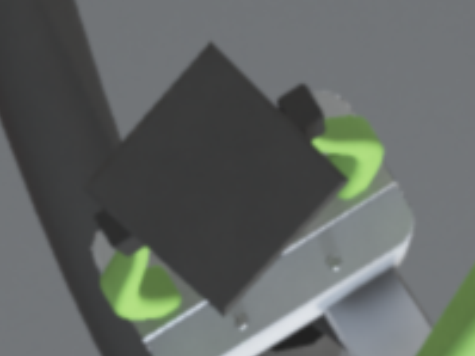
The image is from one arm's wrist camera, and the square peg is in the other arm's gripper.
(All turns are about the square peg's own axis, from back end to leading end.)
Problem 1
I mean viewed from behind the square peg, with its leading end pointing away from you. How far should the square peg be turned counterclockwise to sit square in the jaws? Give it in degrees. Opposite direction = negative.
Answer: 15
